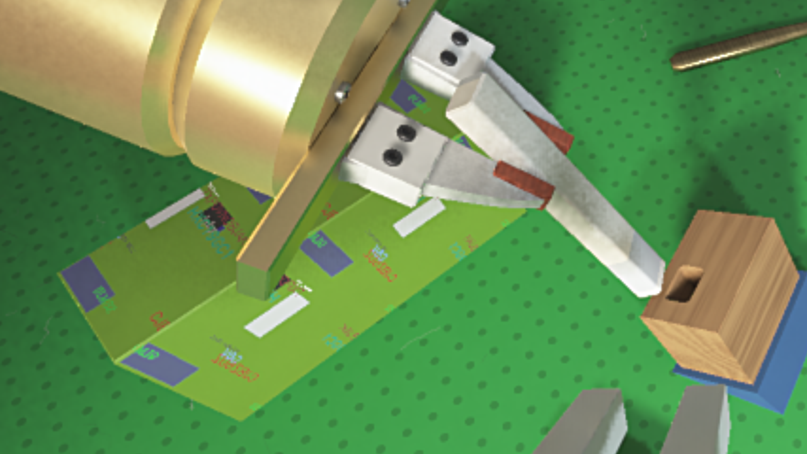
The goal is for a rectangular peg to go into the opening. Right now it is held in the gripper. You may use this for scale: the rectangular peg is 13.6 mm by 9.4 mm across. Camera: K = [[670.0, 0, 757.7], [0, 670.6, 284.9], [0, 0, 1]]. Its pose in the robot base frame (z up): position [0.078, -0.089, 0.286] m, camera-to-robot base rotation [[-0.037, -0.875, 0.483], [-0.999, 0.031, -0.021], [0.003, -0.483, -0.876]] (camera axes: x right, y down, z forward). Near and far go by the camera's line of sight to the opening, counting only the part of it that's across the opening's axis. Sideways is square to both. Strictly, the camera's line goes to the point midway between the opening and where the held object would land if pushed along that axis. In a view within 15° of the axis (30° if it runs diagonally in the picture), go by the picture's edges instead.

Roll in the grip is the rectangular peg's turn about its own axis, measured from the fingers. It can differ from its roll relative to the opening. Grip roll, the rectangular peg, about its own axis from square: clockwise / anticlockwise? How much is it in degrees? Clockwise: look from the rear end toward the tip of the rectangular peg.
Anticlockwise, 4 deg

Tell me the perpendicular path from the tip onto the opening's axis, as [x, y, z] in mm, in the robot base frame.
[4.3, -6.9, 1.6]

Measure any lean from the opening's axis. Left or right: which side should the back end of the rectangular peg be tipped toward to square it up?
Right

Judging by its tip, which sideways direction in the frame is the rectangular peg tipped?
Right

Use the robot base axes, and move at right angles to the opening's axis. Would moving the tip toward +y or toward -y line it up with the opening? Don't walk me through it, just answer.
-y

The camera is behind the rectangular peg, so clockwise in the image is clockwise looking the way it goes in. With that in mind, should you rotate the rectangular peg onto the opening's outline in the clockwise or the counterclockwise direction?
Rotate it in the clockwise direction.

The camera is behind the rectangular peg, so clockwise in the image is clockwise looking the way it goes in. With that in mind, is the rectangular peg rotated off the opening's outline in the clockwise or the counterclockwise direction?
It's rotated off in the counterclockwise direction.

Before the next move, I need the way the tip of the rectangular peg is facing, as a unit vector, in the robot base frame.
[-0.12, -0.41, -0.90]
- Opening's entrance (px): (684,283)
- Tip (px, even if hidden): (652,279)
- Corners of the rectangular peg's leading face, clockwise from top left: (645,267), (664,263), (660,292), (639,296)
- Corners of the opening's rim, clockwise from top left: (681,266), (703,270), (687,302), (664,297)
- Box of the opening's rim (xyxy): [664, 266, 703, 302]
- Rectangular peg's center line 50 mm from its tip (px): (561,188)
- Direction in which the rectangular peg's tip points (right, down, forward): [0.41, 0.53, 0.74]
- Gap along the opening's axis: 1.1 cm
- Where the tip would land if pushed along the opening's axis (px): (665,297)
